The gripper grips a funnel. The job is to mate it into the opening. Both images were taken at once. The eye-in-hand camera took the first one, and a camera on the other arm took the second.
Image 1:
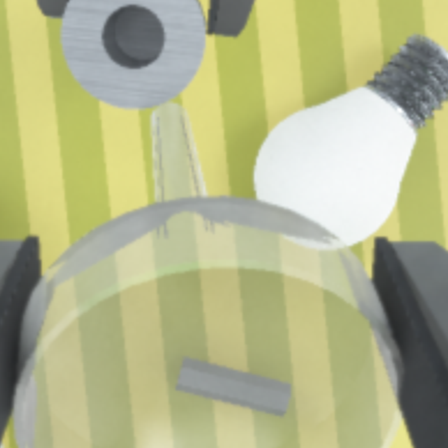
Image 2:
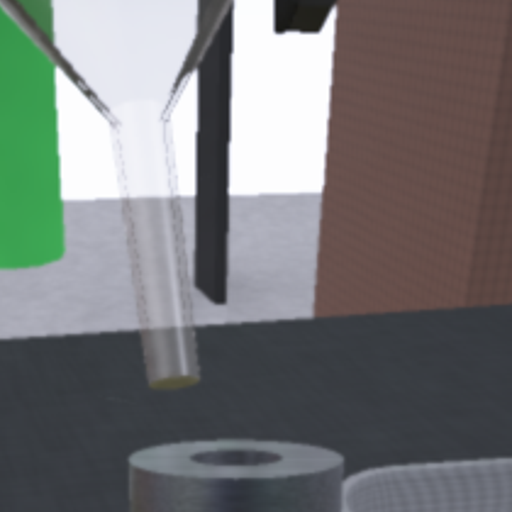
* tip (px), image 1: [169, 119]
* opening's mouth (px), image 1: [133, 37]
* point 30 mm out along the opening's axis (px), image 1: [114, 49]
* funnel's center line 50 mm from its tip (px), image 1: [202, 344]
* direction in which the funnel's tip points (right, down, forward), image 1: [-0.09, -0.58, 0.81]
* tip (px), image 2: [174, 382]
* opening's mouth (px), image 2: [236, 457]
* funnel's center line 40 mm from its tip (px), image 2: [125, 14]
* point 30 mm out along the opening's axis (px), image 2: [236, 123]
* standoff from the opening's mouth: 6.1 mm
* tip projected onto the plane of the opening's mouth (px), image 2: [175, 440]
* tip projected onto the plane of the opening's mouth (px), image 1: [171, 114]
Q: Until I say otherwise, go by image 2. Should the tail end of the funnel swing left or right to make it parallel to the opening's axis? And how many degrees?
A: right, 7 degrees
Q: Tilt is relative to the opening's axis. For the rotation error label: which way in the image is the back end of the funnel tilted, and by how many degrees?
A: Left, 7°
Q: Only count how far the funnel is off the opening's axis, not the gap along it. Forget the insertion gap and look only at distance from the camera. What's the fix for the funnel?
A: Move it toward the camera.
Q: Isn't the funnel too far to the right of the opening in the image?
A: No
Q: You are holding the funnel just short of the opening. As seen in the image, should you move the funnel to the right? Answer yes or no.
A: Yes
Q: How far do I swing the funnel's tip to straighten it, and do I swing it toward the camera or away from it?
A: 19°, away from the camera
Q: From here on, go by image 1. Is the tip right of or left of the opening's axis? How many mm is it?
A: right, 5.4 mm
